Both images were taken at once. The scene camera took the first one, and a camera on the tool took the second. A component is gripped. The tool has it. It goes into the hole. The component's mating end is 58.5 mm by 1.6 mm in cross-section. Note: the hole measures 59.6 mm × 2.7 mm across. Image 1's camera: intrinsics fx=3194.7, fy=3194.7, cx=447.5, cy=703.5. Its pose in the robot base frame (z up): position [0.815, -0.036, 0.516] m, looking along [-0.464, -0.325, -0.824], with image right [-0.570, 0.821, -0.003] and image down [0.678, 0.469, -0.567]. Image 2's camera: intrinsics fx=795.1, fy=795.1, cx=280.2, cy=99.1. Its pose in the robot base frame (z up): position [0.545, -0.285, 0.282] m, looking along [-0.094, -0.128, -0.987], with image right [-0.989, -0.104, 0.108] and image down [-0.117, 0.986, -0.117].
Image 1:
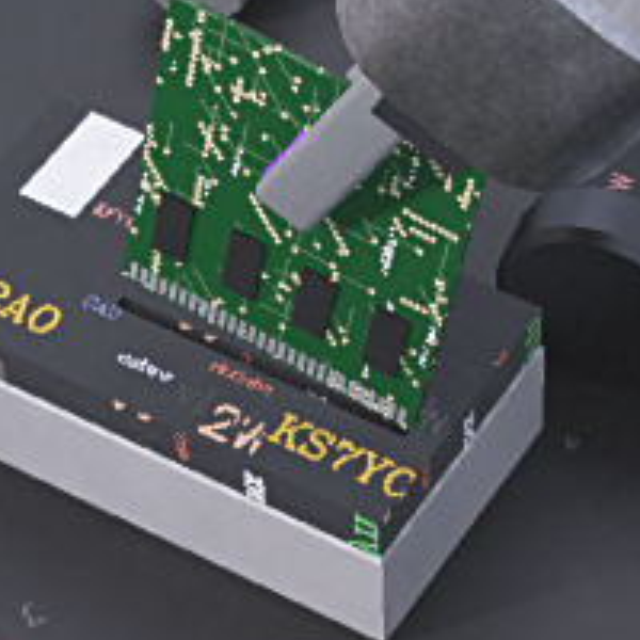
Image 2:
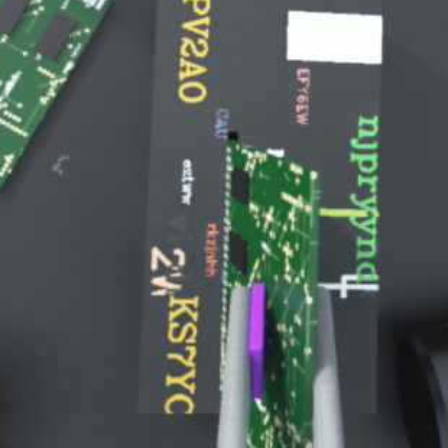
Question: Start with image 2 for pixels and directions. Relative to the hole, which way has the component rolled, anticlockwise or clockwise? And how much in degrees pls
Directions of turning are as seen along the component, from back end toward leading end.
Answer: 1° anticlockwise
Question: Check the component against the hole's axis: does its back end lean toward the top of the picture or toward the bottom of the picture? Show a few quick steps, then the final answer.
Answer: Leading end at (226, 268)
50 mm back along its center line: (288, 336)
If it were straight, that would be at (238, 295)
The difference has a component of 42.7 px toward the bottom of the picture
At about 6.12 px/mm, that's 42.7 / 6.12 = 7.0 mm
Its back end leans asin(7.0 / 50) = 8° that way, so its leading end points toward the top of the picture
Final answer: Down
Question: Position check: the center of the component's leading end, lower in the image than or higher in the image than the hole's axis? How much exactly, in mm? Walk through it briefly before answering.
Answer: Leading end at (226, 268), hole at (228, 257)
Gap along the axis ≈ 6.1 mm
Pushed straight in, it lands at (225, 265)
Its miss has a component of 8.7 px toward the bottom of the picture
Scale that way ≈ 4.3 px/mm
Offset = 8.7 / 4.3 = 2.0 mm
Final answer: 2.0 mm lower
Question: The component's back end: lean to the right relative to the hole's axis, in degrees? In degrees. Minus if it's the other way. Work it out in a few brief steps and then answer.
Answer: Leading end at (226, 268)
50 mm back along its center line: (288, 336)
If it were straight, that would be at (238, 295)
The difference has a component of 50.7 px to the right
At about 5.95 px/mm, that's 50.7 / 5.95 = 8.5 mm
Its back end leans asin(8.5 / 50) = 10° that way, so its leading end points to the left
Final answer: 10
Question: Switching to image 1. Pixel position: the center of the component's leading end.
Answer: (268, 349)
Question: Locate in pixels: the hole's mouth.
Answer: (262, 365)
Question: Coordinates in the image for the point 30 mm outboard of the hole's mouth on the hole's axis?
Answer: (253, 247)
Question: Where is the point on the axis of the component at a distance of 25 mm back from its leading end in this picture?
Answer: (292, 243)
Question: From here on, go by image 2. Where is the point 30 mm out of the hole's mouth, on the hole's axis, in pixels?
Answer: (235, 268)
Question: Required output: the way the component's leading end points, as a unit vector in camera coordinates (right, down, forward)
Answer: [-0.27, -0.03, 0.96]
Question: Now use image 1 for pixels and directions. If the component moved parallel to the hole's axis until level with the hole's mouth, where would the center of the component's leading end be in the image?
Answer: (269, 372)
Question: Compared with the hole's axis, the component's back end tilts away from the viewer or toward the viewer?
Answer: Away
